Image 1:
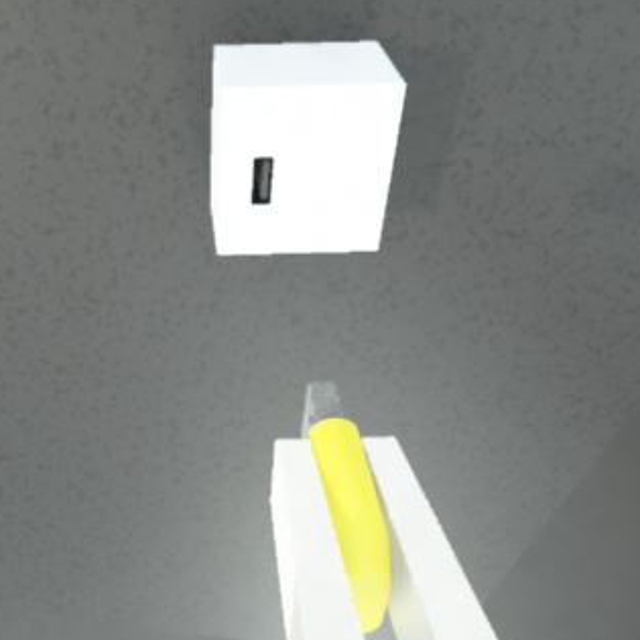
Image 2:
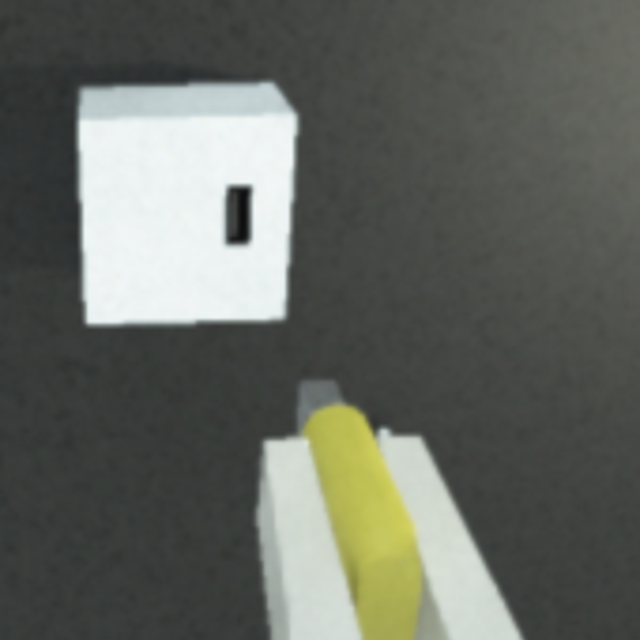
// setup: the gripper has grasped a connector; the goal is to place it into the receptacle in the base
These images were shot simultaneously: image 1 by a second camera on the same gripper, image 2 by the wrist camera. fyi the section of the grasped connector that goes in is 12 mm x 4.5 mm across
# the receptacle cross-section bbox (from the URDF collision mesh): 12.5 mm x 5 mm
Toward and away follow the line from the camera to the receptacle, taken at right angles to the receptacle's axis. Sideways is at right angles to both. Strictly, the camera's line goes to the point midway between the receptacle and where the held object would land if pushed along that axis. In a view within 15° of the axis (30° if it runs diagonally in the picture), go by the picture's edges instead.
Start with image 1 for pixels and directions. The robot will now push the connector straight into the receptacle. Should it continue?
Yes. It's lined up and straight, so guide it straight in.
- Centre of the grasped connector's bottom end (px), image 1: (317, 409)
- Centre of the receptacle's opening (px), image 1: (262, 181)
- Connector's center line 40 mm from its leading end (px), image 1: (361, 596)
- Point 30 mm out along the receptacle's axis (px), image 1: (276, 239)
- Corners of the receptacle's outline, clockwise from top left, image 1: (253, 157), (273, 156), (270, 204), (250, 205)
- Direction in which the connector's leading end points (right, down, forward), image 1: [-0.01, -0.67, 0.74]
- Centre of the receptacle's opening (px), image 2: (238, 216)
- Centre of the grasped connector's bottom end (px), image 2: (314, 419)
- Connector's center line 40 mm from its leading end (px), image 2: (384, 604)
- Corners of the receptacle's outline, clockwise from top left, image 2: (227, 186), (251, 185), (249, 245), (225, 245)
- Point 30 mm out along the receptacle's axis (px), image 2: (256, 266)
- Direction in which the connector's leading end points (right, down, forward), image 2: [-0.02, -0.49, 0.87]
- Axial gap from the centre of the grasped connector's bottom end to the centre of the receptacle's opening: 90 mm
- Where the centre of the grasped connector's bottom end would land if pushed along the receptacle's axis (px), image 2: (238, 216)
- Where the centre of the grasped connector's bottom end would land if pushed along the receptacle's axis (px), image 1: (261, 181)
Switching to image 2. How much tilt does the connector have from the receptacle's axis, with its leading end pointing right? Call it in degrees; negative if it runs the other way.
0
